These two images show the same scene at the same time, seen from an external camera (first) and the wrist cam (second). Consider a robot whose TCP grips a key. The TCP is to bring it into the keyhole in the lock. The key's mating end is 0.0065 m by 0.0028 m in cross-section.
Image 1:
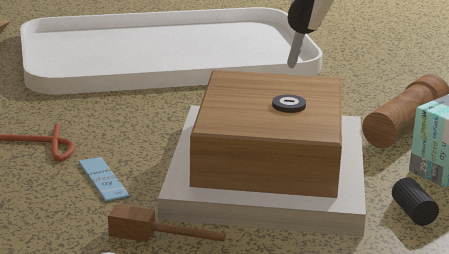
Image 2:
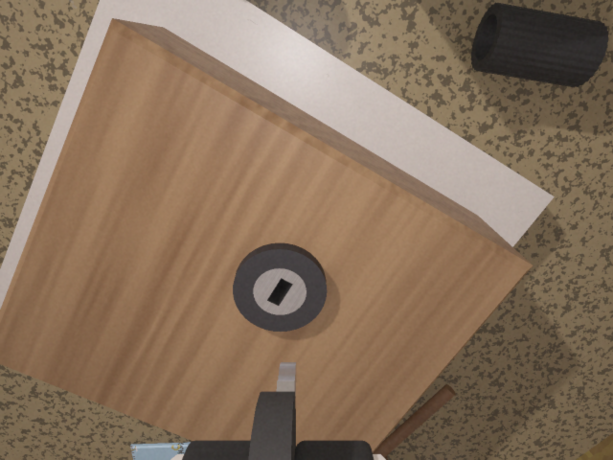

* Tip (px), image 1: [290, 67]
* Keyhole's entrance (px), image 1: [289, 101]
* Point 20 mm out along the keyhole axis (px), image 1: [290, 72]
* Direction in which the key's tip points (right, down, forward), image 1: [-0.25, 0.92, 0.30]
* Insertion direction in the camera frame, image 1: [-0.02, 0.90, 0.43]
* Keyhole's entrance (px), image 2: [279, 292]
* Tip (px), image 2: [288, 367]
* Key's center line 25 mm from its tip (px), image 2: [281, 451]
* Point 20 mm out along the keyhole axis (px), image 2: [276, 344]
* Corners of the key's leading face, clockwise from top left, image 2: [281, 362], [296, 362], [296, 372], [281, 372]
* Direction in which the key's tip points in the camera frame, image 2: [0.00, -0.13, 0.99]
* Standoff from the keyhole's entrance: 0.025 m
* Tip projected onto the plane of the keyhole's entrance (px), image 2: [290, 298]
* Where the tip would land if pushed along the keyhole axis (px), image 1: [288, 102]

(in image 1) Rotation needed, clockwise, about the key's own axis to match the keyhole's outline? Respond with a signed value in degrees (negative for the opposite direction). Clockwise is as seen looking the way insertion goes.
30

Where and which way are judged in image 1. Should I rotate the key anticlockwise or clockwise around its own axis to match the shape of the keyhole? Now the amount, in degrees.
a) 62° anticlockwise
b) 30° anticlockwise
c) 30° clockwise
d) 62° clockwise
c

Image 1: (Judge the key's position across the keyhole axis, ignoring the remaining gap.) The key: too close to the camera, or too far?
Too close

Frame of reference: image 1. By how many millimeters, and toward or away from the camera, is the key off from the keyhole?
3 mm toward the camera.

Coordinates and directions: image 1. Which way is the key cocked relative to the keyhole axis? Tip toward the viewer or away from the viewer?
Toward

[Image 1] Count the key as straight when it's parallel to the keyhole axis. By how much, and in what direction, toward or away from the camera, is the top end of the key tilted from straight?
8° away from the camera

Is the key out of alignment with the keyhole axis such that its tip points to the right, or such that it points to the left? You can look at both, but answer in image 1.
Left

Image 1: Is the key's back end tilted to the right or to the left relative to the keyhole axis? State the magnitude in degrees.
Right, 12°

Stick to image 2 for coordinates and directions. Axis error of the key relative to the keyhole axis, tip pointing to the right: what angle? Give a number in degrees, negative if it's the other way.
2
